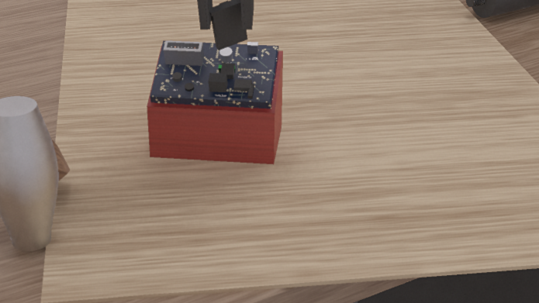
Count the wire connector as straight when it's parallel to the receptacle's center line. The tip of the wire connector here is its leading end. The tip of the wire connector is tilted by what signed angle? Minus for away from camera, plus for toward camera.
+4°

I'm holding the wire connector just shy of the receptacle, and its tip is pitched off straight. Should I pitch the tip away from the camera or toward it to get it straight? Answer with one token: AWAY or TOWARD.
AWAY

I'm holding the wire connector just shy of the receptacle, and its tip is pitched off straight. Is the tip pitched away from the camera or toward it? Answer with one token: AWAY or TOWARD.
TOWARD

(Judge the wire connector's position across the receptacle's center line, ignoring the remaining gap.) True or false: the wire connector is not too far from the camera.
True

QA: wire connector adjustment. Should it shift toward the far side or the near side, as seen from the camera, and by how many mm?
Far side, 7.6 mm

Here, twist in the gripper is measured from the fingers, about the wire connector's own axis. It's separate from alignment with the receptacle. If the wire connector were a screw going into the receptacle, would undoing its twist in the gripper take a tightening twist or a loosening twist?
It would take a tightening twist of 28 degrees.

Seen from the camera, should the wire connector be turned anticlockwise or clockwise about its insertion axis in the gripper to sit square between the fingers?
Clockwise

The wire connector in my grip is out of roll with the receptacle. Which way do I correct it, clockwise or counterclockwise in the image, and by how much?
Clockwise, by 32°.

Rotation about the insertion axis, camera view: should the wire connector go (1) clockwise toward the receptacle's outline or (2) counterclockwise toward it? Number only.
1

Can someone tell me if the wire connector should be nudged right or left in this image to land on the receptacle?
It should be nudged left.

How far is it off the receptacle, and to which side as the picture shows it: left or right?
28.8 mm to the right

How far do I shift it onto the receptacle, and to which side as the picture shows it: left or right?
28.8 mm to the left

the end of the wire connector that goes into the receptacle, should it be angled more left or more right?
left

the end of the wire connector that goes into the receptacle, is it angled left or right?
right
